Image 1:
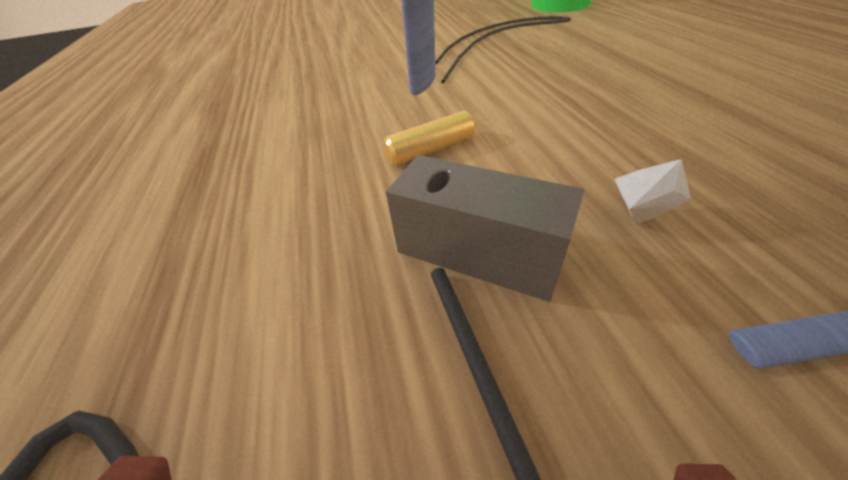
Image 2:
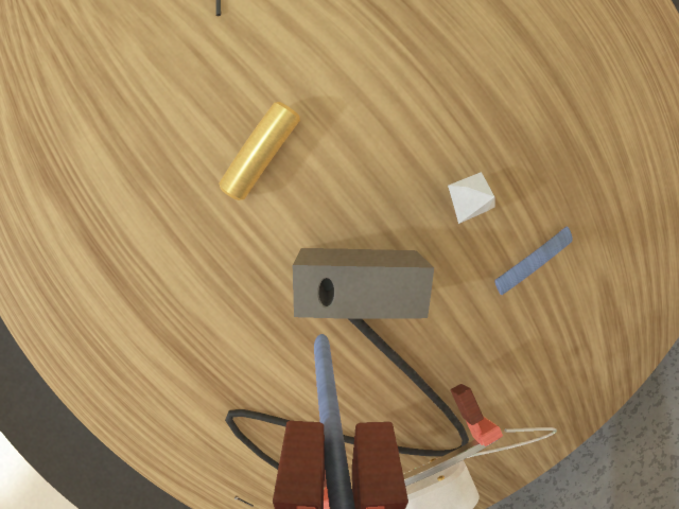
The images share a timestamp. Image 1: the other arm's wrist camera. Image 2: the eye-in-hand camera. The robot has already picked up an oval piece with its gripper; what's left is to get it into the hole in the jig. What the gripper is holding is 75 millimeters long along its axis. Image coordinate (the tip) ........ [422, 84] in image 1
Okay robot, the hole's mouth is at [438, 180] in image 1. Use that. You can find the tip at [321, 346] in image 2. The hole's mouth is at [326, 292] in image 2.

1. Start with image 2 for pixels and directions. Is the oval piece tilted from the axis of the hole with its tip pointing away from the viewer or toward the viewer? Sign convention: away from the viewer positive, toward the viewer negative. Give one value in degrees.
-8.9

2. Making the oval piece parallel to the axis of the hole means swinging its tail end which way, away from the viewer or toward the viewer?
Toward

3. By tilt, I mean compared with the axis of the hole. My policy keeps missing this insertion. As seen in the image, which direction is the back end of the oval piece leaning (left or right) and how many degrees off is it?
Right, 7.3 degrees

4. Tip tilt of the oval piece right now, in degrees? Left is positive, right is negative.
+7.3°

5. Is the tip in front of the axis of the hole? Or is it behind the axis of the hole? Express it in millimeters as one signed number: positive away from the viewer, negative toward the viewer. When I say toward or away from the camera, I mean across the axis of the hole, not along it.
+6.0

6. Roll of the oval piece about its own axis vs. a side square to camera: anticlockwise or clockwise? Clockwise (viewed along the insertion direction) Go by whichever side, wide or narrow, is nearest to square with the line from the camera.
Clockwise
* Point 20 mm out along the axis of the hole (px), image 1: [436, 136]
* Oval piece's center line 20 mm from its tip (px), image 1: [419, 16]
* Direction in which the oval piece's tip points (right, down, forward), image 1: [0.05, 0.54, 0.84]
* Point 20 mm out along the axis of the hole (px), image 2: [325, 309]
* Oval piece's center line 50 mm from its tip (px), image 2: [335, 463]
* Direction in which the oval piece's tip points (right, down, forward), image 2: [-0.12, -0.41, 0.91]
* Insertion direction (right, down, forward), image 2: [-0.01, -0.25, 0.97]
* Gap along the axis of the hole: 41.5 mm
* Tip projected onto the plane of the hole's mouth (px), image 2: [325, 303]
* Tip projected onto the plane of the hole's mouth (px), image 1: [431, 188]

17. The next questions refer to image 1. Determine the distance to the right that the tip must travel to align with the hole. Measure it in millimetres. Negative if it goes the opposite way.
+3.2

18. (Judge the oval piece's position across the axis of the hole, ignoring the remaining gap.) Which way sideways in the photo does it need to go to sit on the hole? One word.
right
